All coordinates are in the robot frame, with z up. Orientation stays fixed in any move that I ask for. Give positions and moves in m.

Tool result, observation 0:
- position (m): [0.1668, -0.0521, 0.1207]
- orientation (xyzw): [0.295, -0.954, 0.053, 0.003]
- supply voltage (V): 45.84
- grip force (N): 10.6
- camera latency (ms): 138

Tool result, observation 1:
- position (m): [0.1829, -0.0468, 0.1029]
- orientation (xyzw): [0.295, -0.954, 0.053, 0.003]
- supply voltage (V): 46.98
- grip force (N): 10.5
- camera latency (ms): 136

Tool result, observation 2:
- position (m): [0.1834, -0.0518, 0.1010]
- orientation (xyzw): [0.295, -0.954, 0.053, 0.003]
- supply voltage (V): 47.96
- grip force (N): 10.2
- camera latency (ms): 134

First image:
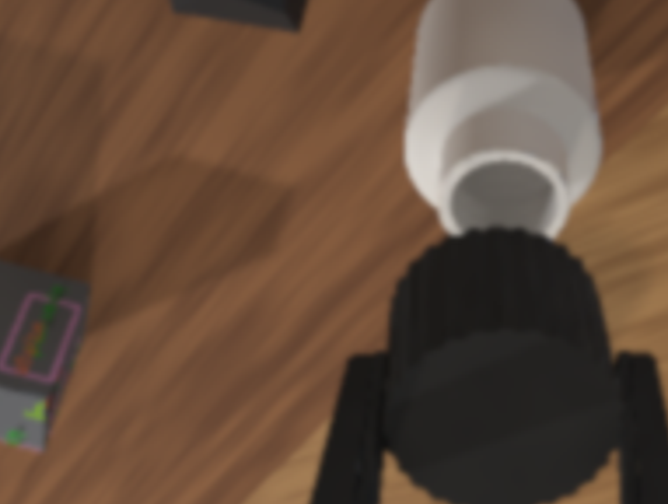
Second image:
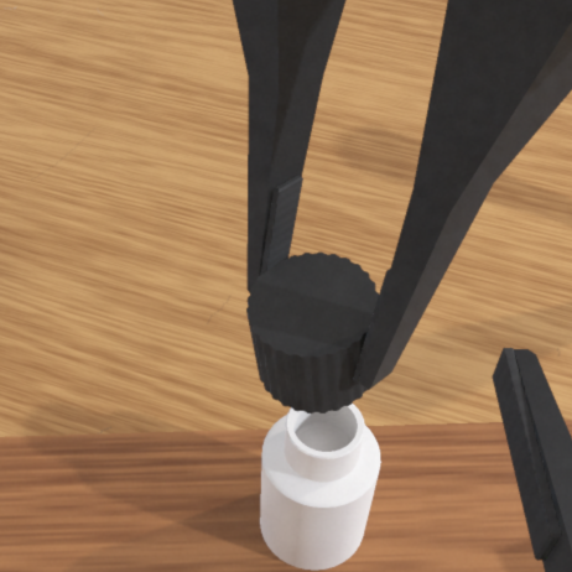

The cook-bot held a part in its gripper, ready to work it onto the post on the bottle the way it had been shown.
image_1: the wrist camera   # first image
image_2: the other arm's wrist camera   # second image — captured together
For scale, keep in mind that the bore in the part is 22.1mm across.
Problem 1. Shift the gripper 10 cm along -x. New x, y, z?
[0.0834, -0.0518, 0.1010]
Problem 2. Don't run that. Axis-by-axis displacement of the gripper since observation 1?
[0.0005, -0.0050, -0.0019]
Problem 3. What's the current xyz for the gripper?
[0.1834, -0.0518, 0.1010]
